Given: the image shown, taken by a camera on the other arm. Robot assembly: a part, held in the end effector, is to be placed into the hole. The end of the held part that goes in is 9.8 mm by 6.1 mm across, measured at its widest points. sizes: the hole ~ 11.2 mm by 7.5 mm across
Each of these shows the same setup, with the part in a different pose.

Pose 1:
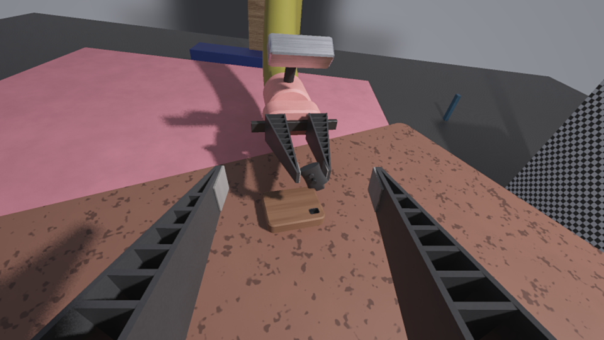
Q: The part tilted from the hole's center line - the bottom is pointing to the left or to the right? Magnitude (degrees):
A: 32° right

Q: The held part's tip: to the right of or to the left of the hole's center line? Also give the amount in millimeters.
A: 1.3 mm right

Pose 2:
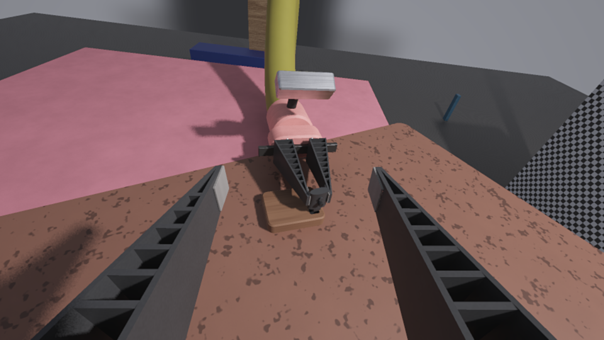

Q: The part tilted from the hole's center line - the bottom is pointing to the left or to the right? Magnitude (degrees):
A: 0°

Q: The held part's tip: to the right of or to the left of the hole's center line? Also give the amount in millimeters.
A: 1.6 mm right

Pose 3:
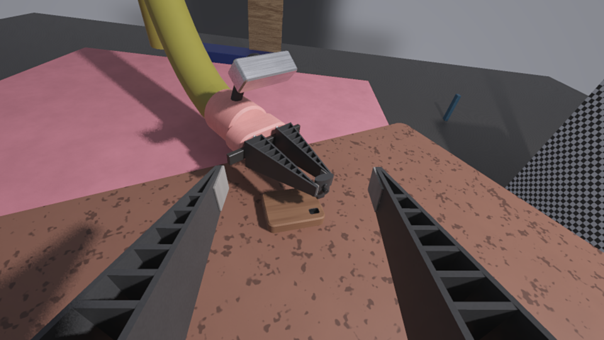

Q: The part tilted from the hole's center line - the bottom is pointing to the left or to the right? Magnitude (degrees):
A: 1° left

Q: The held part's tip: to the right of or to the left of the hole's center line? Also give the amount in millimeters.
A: 2.5 mm right

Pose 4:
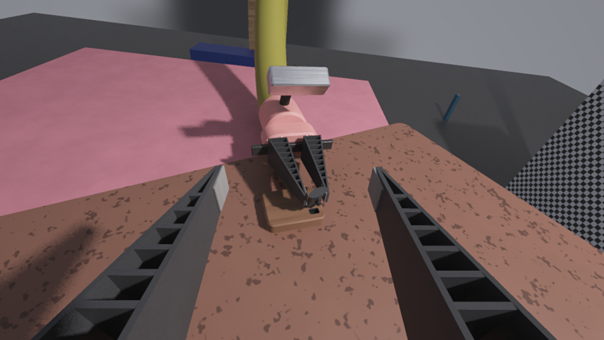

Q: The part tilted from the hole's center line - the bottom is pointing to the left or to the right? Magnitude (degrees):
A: 8° left

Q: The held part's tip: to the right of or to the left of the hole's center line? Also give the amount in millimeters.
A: 4.0 mm left

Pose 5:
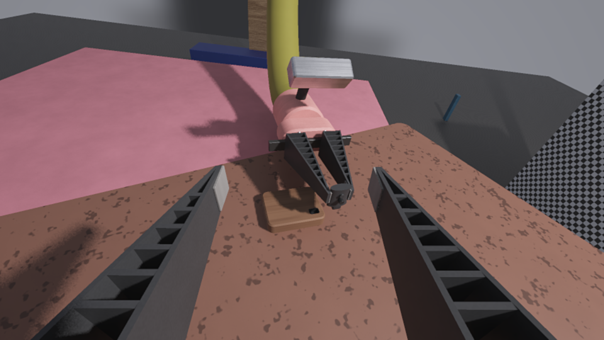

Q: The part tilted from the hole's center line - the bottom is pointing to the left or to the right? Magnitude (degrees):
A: 1° right

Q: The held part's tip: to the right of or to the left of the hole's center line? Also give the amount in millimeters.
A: 21.9 mm right

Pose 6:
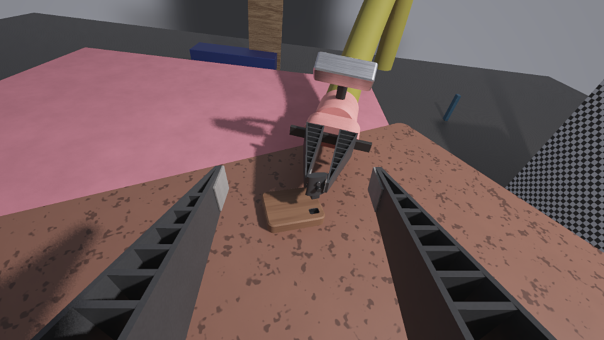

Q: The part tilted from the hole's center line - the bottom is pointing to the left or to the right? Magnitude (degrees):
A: 4° right

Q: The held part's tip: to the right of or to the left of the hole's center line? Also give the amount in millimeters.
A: 2.6 mm left

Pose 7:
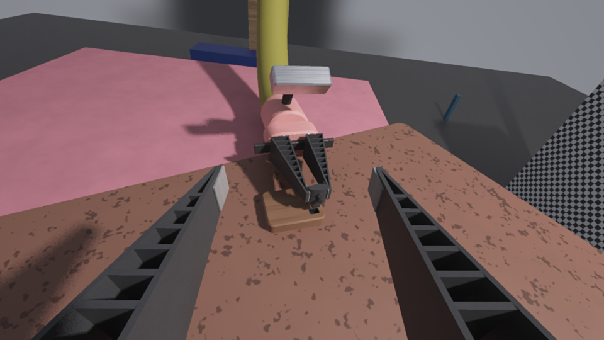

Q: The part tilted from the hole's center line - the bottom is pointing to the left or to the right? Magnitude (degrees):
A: 0°

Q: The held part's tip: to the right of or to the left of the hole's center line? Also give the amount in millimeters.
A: 0.0 mm

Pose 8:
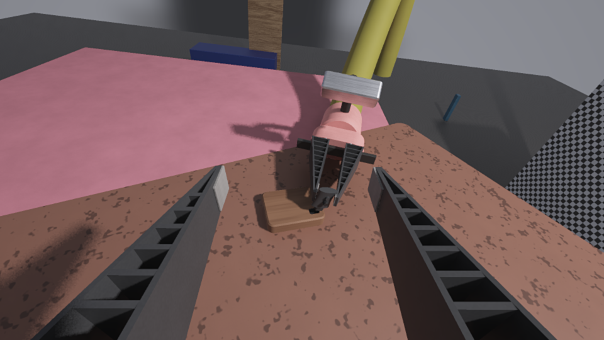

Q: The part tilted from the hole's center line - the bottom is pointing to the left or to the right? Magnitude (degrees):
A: 13° left

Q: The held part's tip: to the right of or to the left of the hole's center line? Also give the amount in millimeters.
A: 4.0 mm right
